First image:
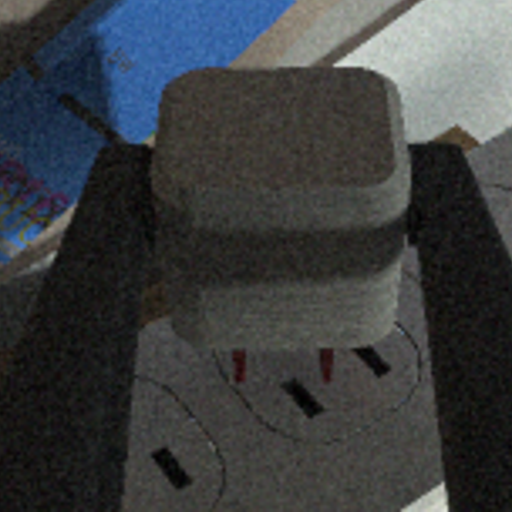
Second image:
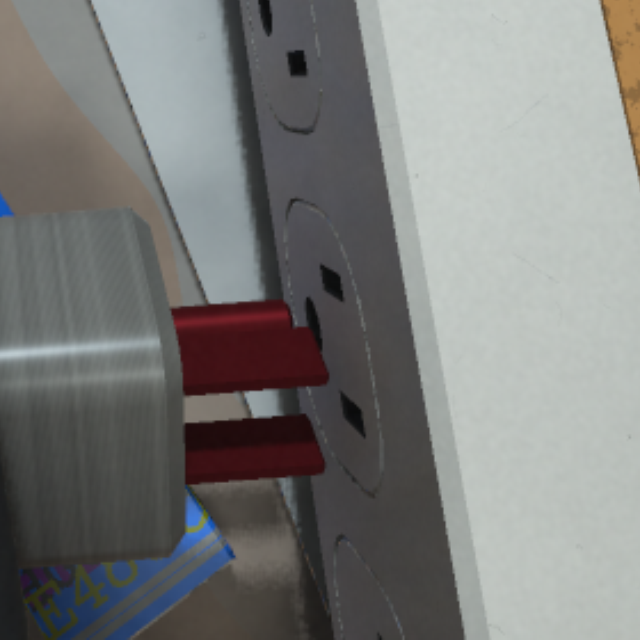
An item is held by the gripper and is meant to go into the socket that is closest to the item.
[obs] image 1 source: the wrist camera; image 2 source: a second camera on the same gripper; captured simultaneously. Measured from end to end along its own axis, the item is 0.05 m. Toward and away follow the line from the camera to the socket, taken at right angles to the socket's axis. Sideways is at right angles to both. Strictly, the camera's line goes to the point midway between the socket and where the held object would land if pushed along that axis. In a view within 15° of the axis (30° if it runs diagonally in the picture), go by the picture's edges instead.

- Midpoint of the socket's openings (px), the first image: [317, 356]
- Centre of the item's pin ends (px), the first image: [282, 341]
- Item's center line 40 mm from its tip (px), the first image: [280, 176]
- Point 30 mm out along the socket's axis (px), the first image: [318, 243]
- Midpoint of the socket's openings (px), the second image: [328, 336]
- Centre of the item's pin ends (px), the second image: [304, 361]
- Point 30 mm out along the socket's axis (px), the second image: [52, 362]
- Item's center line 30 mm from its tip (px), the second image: [36, 382]
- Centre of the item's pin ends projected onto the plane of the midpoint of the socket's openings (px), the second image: [322, 359]
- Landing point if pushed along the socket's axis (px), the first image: [282, 347]

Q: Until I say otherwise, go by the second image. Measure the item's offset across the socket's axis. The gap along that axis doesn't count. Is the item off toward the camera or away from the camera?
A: away from the camera

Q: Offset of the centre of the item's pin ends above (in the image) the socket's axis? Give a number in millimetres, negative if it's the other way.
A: -2

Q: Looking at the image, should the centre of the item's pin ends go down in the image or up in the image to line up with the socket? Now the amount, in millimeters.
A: Up, 2 mm

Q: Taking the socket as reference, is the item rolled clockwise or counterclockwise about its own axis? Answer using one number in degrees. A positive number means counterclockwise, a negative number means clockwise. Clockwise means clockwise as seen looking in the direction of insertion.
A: -34

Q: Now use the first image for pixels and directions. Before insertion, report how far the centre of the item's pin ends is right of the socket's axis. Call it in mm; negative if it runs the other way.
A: -5
